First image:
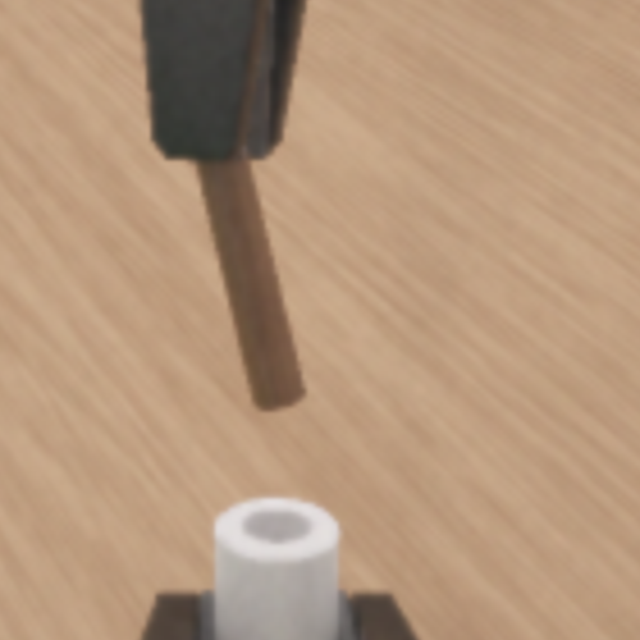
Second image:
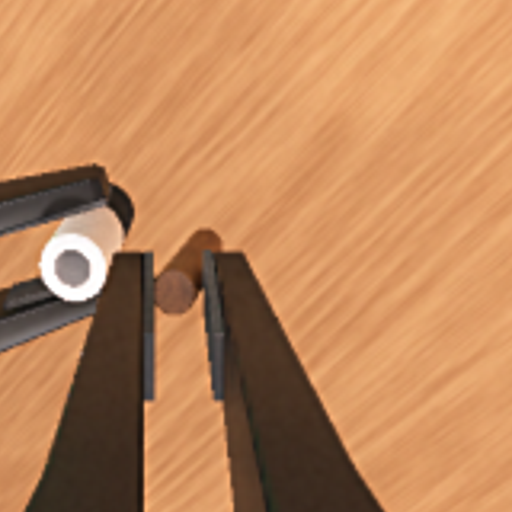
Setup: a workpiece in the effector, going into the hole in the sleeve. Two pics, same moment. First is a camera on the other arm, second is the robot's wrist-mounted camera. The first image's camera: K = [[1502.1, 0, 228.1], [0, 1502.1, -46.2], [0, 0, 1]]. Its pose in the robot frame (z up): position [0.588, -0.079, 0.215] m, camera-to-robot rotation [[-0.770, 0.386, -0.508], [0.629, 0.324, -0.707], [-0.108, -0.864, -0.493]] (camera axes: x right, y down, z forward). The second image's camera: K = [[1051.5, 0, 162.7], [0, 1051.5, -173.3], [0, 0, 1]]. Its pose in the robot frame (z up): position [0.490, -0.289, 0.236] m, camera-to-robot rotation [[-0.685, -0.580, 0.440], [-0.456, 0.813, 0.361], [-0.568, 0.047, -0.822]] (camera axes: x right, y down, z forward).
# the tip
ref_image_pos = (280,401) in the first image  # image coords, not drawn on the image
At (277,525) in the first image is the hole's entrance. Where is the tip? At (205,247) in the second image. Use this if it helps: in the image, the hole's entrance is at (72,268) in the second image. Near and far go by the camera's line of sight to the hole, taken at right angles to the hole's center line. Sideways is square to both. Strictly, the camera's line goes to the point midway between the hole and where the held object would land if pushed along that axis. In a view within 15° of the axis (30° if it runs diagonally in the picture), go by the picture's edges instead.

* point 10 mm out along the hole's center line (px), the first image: (277,420)
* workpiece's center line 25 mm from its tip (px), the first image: (225,175)
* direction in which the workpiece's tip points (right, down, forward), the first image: [0.24, 0.97, 0.01]
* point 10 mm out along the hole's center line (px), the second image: (56,296)
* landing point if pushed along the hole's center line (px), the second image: (206,241)
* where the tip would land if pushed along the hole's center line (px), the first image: (280,420)
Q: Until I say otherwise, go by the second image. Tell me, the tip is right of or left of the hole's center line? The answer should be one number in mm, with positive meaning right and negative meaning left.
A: 18.5
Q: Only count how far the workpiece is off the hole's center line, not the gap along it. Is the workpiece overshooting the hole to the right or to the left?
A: right
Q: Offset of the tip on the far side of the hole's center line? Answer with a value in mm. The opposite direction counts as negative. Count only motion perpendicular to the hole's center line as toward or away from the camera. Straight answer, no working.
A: -14.8
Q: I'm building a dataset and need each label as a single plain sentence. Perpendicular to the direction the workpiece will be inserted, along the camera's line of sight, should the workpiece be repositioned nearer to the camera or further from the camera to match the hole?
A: It should be repositioned further from the camera.
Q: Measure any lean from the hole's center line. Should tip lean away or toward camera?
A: toward
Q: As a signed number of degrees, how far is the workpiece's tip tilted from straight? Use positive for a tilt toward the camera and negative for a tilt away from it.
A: -14°
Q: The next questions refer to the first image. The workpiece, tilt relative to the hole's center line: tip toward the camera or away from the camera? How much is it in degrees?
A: toward, 5 deg
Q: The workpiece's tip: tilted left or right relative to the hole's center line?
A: right
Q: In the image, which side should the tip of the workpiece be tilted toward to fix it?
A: Left
